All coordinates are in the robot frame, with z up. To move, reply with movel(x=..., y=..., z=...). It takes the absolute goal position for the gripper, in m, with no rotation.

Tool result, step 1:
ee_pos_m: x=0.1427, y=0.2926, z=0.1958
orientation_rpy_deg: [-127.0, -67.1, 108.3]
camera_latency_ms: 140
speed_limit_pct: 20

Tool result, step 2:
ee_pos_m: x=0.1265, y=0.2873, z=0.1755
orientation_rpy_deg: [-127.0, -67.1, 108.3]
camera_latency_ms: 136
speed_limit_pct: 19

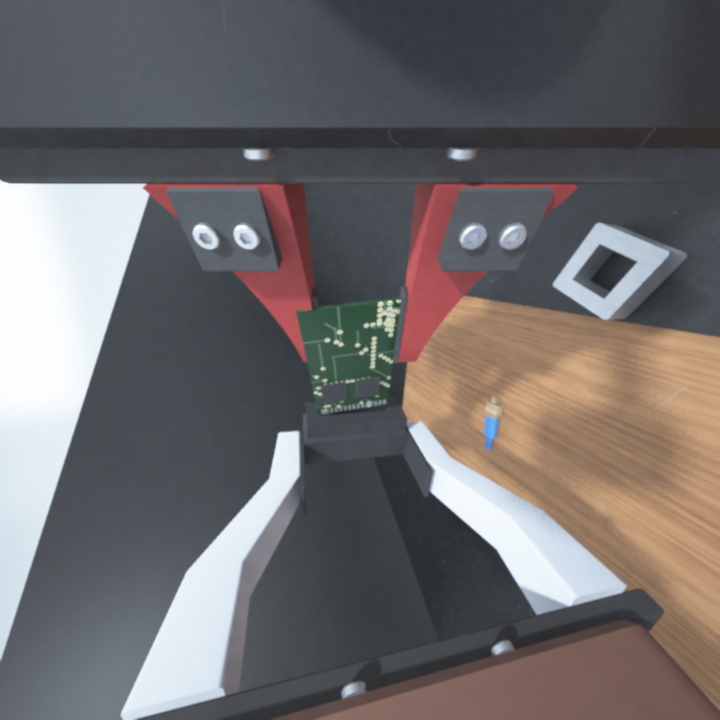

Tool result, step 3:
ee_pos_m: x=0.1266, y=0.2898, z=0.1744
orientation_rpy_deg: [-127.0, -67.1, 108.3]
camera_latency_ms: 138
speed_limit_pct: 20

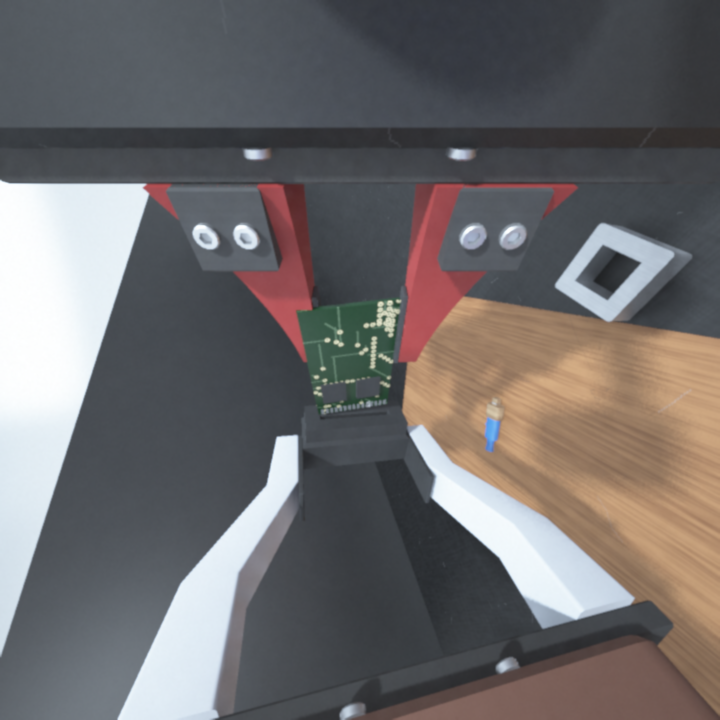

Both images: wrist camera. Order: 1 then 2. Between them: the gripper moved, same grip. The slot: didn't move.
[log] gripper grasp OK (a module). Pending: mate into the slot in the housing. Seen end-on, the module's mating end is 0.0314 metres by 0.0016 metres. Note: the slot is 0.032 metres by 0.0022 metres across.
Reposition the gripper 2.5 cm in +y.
movel(x=0.1266, y=0.3148, z=0.1744)
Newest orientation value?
[-127.0, -67.1, 108.3]
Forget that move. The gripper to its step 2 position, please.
movel(x=0.1265, y=0.2873, z=0.1755)
